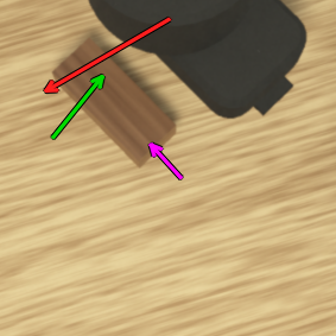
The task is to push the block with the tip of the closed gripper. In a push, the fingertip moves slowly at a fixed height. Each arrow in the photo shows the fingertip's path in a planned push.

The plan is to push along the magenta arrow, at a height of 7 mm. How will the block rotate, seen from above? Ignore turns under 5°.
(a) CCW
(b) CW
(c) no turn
c
